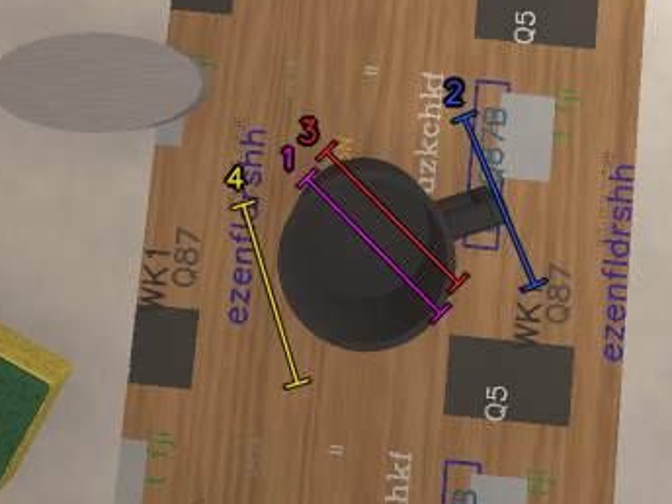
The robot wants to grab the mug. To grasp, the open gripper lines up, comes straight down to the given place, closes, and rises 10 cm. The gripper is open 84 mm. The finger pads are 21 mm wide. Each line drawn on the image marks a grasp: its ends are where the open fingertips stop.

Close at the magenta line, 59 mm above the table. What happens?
It's held firmly, and lifts cleanly.
